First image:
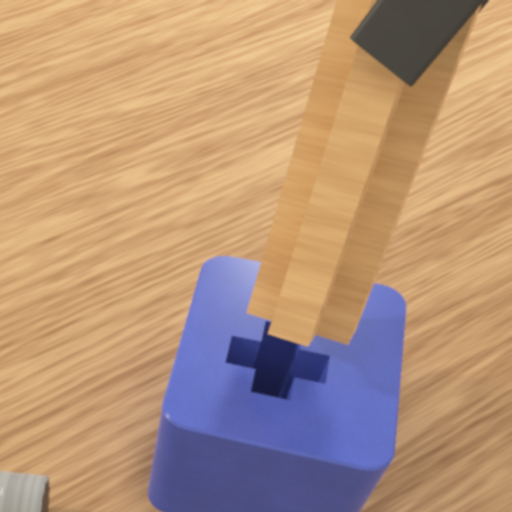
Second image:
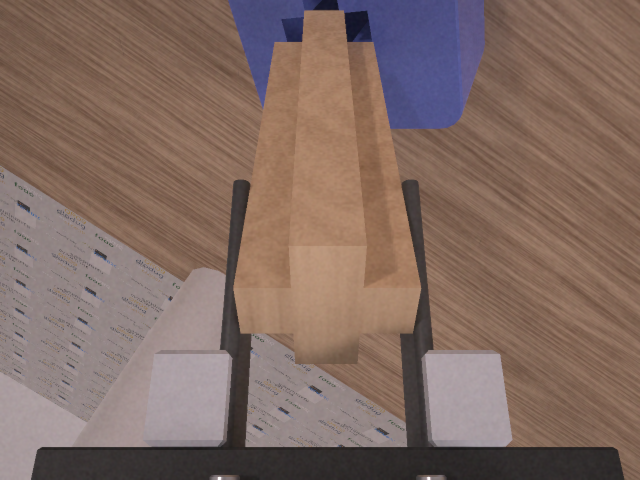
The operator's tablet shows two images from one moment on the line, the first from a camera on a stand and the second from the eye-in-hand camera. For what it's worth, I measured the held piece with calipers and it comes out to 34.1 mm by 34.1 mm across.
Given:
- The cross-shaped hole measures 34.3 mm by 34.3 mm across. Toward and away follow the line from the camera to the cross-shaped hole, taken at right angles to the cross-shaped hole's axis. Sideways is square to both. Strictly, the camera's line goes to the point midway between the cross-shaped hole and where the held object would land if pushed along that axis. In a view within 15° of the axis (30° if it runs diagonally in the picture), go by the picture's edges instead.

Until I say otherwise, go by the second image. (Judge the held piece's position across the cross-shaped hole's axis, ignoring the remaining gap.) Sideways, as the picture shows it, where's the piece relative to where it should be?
Too far right

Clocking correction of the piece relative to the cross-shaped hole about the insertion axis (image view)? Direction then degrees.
CCW 13 deg

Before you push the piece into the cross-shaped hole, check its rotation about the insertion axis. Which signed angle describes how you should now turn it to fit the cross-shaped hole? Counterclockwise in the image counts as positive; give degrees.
+13°

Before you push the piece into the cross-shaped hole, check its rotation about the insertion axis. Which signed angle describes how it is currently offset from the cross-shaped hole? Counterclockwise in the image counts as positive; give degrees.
-13°

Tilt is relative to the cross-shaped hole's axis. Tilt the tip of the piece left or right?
Right

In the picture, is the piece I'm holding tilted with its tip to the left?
Yes

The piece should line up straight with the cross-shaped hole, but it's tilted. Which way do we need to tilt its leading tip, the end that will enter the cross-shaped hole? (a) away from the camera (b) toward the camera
b

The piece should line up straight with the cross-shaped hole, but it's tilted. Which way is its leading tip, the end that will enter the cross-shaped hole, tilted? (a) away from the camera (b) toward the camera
a
